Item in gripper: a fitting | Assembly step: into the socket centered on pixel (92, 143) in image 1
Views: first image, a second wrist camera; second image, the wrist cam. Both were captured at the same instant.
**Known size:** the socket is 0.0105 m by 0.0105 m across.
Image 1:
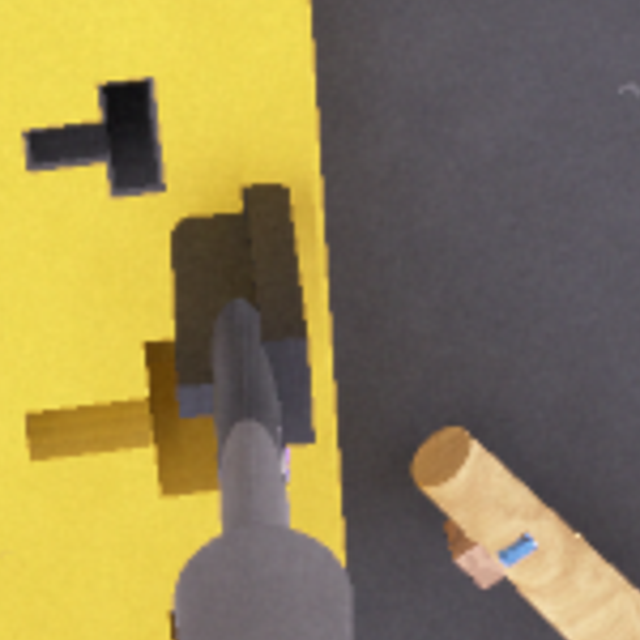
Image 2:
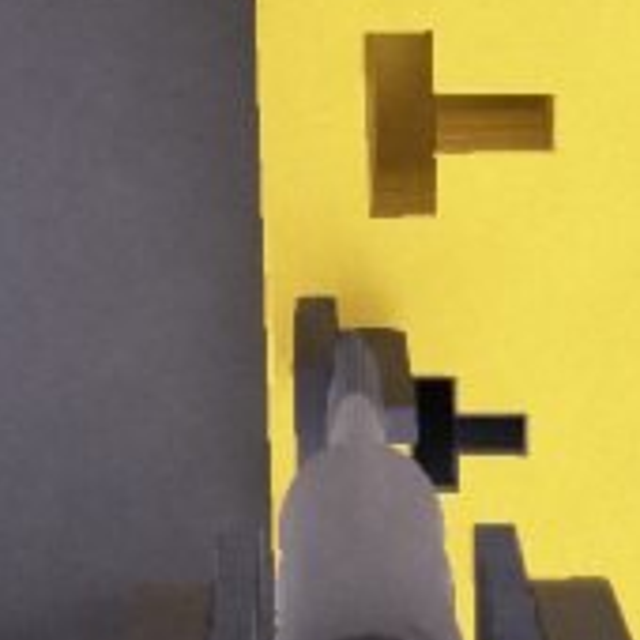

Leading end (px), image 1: (230, 224)
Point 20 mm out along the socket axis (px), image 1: (109, 284)
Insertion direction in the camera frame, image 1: [-0.09, -0.45, 0.89]
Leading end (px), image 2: (350, 340)
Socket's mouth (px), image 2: (468, 434)
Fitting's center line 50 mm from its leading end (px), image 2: (363, 566)
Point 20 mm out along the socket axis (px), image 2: (469, 520)
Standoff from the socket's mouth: 0.6 mm
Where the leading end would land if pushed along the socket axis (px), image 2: (351, 338)
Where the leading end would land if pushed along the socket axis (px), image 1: (229, 220)

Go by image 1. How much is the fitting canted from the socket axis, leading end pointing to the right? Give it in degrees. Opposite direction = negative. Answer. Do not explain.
4

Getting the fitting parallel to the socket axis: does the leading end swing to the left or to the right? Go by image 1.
Left

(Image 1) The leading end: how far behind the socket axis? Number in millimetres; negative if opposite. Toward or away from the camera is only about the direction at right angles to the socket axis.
9.9

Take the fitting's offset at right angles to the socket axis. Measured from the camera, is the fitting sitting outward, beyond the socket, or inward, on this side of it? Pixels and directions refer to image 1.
Outward

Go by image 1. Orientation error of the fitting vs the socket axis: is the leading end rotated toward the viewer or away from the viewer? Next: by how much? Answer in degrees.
0°

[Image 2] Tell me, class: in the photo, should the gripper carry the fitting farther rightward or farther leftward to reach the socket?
It should carry it farther rightward.

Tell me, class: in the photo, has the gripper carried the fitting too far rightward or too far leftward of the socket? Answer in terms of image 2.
It has carried it too far leftward.
